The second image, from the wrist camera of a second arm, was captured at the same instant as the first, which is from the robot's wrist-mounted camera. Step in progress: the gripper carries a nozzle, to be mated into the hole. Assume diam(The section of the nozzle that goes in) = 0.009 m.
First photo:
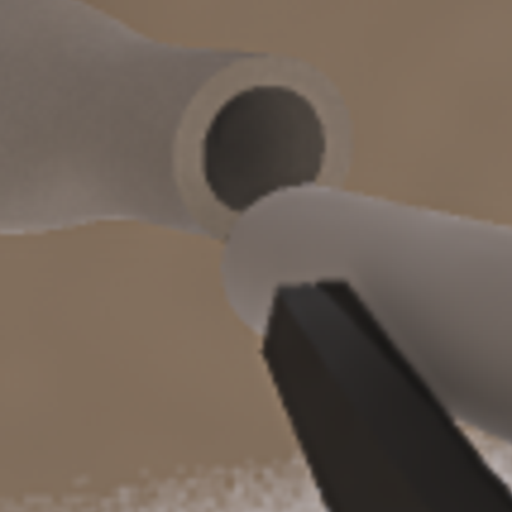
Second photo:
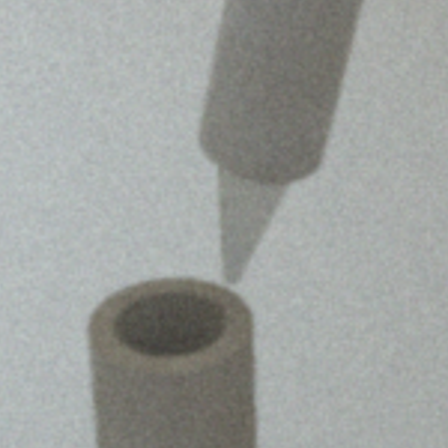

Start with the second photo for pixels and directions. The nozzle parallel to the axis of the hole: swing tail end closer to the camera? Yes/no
no

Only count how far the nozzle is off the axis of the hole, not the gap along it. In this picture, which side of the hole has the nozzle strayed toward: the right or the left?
It has strayed toward the right.

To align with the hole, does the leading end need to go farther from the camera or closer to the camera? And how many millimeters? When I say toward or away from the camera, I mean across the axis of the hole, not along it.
6 mm closer

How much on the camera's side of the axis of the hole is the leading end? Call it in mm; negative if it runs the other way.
-6
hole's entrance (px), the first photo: (263, 151)
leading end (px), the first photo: (233, 241)
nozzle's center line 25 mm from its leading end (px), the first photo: (330, 273)
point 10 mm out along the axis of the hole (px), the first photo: (327, 161)
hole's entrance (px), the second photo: (170, 323)
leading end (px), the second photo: (230, 279)
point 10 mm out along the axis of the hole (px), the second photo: (166, 243)
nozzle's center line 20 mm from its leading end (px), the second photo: (263, 133)
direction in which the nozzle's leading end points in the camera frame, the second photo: [-0.17, 0.84, 0.51]
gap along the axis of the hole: 1 mm
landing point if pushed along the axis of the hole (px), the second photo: (230, 290)
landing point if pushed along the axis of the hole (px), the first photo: (224, 239)

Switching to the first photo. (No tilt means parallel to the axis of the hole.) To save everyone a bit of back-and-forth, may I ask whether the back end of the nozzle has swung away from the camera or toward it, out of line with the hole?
Toward

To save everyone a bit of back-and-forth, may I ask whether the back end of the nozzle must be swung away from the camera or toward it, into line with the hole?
Away
